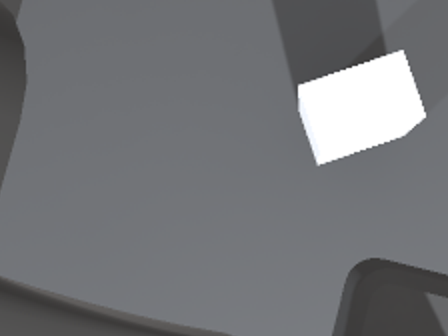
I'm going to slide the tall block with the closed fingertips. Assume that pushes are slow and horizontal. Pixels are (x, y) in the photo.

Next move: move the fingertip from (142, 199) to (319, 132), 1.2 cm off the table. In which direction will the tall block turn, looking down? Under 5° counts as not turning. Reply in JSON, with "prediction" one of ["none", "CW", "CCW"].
{"prediction": "none"}
